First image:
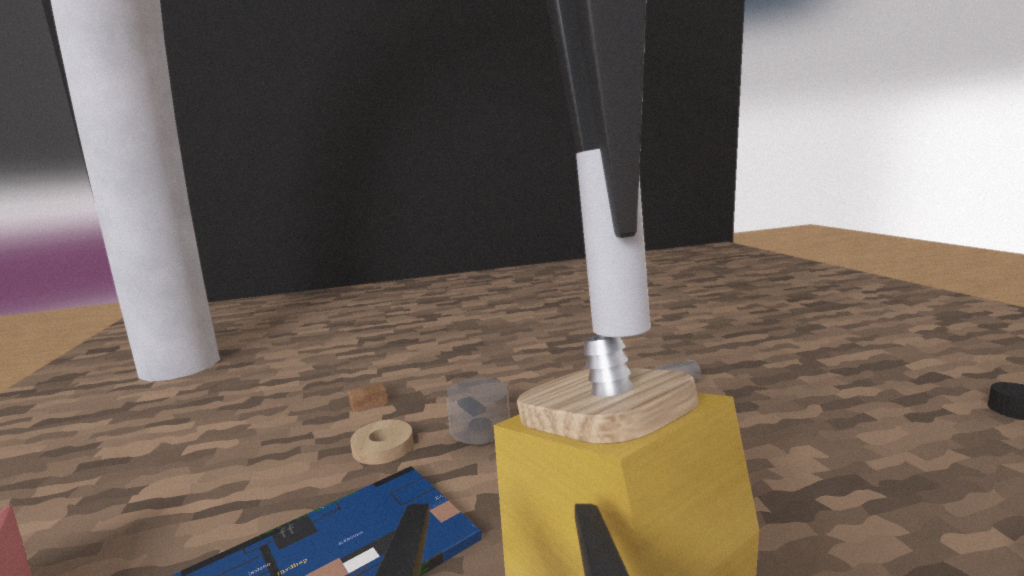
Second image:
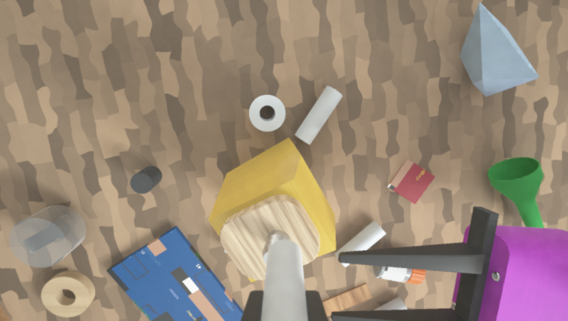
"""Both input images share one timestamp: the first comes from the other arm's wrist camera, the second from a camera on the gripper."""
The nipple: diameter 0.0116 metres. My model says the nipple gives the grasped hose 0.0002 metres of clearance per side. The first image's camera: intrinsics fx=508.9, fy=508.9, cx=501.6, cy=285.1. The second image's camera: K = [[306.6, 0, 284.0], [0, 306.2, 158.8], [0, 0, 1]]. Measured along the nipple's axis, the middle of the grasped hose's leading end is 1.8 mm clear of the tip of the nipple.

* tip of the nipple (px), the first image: [601, 337]
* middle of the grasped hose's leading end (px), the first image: [621, 329]
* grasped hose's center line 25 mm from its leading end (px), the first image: [613, 234]
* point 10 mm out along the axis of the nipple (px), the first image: [593, 301]
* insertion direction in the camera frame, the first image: [0.21, 0.98, 0.04]
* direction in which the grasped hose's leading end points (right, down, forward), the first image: [0.12, 0.98, 0.17]
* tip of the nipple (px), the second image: [273, 259]
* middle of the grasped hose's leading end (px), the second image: [284, 254]
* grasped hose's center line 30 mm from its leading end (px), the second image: [284, 304]
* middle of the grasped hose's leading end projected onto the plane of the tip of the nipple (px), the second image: [285, 251]
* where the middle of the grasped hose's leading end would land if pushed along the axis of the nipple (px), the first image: [622, 335]

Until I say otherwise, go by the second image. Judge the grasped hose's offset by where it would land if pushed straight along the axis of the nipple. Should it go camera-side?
No.

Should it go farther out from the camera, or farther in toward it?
Farther out from the camera, 5 mm.

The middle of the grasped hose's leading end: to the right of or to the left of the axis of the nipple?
right

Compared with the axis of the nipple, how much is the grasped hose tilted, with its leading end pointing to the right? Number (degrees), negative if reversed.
-7

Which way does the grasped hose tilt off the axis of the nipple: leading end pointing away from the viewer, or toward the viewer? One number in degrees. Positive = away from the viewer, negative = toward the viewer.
+6

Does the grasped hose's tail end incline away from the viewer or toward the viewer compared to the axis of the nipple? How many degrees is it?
toward, 6°
